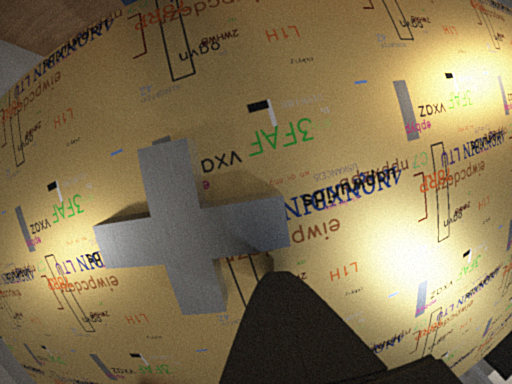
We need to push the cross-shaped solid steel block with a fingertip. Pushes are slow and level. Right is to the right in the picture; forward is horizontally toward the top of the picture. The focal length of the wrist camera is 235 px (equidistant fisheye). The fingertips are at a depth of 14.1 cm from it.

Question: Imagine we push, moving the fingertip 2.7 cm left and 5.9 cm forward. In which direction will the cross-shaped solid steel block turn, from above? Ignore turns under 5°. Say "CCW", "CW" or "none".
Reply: CCW

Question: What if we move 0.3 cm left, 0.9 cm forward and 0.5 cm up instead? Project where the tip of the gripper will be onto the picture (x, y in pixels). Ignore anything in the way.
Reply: [273, 271]

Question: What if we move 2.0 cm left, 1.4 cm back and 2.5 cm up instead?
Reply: [245, 321]
